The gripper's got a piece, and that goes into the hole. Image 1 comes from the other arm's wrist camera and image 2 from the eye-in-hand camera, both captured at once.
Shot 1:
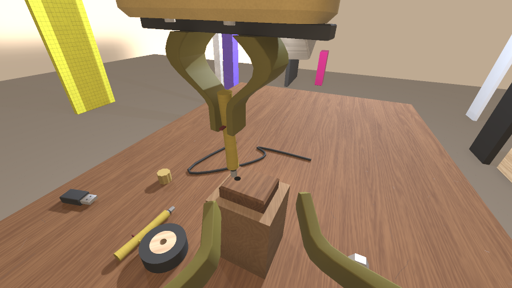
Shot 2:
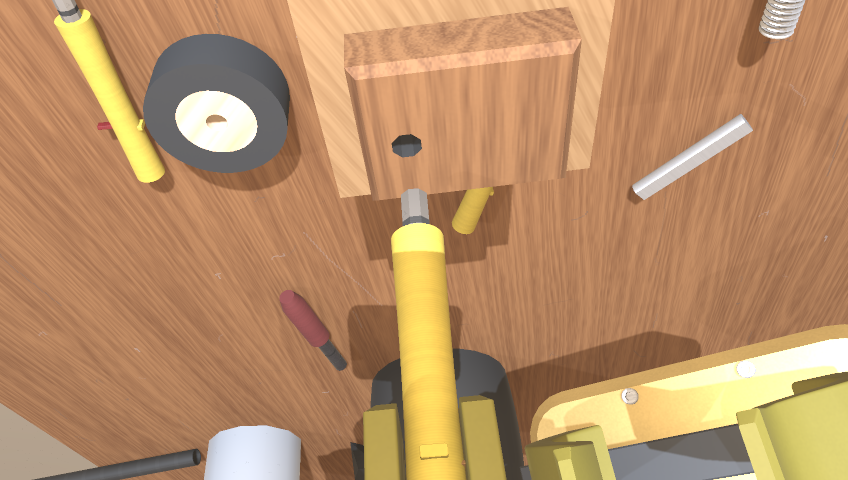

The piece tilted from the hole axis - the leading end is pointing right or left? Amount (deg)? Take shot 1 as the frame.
right, 3.3 degrees
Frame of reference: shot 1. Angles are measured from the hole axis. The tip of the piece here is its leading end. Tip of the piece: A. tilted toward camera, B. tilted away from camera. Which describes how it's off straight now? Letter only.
B
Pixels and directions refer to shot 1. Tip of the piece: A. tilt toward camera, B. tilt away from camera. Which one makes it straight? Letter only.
A
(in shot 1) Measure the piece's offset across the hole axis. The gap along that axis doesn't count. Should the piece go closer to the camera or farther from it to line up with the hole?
Farther
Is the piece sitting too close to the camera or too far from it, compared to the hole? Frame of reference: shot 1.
Too close
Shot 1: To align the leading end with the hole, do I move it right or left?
right
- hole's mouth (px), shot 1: (237, 178)
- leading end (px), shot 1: (234, 175)
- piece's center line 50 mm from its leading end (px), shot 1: (227, 119)
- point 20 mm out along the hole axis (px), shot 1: (237, 158)
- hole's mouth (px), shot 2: (406, 146)
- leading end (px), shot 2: (413, 196)
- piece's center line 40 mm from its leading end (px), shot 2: (430, 407)
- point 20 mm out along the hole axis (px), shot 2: (414, 227)
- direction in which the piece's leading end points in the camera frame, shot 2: [-0.07, -0.81, 0.58]
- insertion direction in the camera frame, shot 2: [-0.08, -0.76, 0.64]
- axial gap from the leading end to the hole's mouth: 8 mm
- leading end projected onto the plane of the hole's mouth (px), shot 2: (411, 168)
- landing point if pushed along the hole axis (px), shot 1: (234, 182)
